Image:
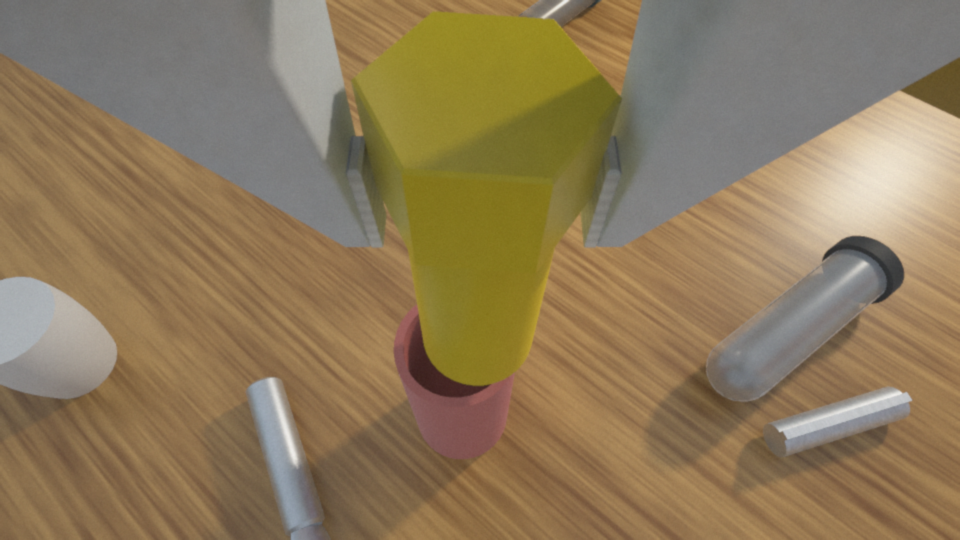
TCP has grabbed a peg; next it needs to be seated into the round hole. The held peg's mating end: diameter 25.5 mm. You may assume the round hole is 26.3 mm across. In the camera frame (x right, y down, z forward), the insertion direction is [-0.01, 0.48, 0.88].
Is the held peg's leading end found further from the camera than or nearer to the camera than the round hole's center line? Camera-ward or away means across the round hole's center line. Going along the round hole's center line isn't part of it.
nearer

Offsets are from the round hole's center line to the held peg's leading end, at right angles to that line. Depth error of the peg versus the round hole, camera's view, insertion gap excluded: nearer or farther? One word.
nearer

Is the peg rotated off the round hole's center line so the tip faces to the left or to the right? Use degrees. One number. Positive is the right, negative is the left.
-0.9

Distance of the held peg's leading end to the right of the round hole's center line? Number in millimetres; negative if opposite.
+5

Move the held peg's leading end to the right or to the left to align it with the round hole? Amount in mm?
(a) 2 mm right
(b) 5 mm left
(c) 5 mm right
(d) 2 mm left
b

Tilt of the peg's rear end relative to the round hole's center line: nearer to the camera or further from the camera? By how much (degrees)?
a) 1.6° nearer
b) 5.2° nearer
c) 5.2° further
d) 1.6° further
d

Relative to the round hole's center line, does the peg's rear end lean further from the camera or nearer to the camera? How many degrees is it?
1.6° further

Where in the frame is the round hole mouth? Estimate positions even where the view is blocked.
[456, 345]

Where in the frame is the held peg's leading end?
[477, 336]

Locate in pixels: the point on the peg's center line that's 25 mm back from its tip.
[479, 283]

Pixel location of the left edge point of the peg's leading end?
[431, 338]

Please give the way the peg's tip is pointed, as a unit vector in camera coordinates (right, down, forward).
[-0.02, 0.51, 0.86]

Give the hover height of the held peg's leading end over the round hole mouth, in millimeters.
7

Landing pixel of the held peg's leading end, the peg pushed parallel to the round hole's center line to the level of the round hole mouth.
[477, 347]

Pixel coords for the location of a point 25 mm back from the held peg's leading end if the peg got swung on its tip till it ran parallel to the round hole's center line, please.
[477, 287]

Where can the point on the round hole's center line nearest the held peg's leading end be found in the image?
[455, 334]
